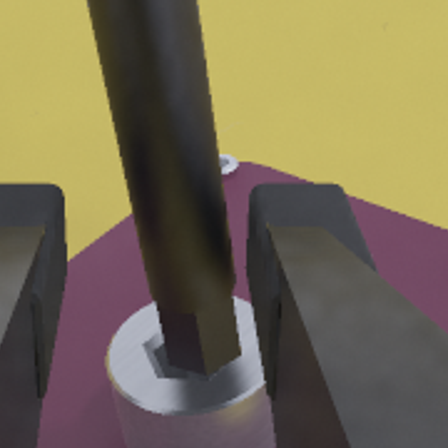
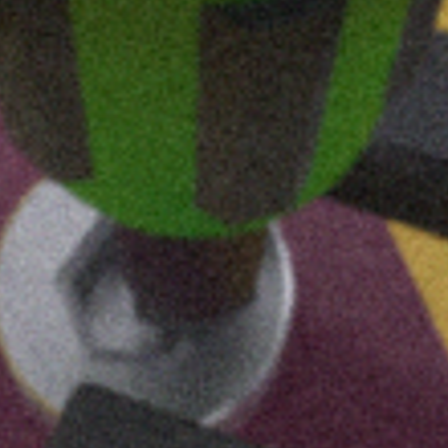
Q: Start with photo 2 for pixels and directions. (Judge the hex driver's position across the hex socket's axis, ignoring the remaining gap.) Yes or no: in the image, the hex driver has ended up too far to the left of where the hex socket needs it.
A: No

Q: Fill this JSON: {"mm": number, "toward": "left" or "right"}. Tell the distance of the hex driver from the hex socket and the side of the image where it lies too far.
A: {"mm": 3.4, "toward": "right"}

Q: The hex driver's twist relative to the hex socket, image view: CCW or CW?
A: CW
